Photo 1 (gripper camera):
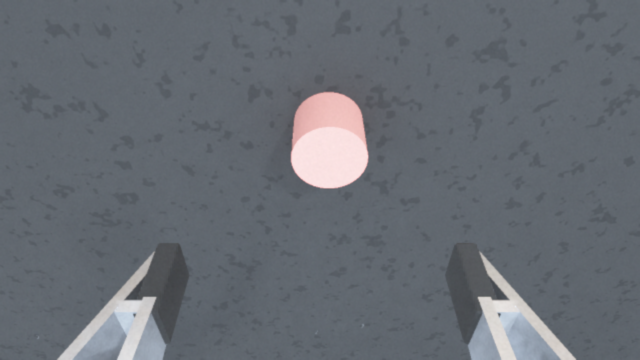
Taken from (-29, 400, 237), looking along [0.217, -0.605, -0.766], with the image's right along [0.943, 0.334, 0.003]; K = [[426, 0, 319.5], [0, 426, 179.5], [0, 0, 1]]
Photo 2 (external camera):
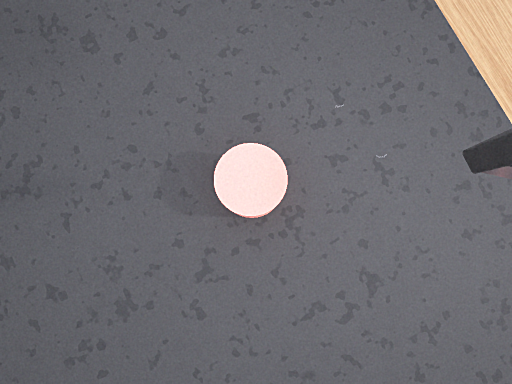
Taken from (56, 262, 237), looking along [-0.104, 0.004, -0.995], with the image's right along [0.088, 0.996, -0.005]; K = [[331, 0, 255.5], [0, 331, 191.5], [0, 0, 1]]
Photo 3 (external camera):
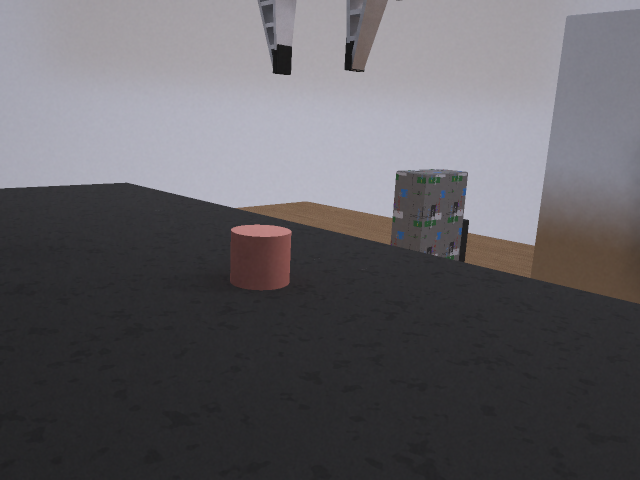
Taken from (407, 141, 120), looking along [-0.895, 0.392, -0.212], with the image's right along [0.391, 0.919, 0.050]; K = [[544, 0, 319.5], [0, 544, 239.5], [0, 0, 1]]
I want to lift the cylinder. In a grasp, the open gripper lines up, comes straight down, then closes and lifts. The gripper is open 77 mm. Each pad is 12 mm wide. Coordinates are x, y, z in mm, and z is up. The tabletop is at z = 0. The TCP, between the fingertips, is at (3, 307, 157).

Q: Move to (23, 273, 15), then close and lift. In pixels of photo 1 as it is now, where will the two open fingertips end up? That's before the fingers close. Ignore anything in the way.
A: (266, 117) and (393, 117)

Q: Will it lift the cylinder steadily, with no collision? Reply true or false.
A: true

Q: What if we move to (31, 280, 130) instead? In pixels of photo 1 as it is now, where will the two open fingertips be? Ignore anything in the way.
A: (262, 263) and (458, 263)
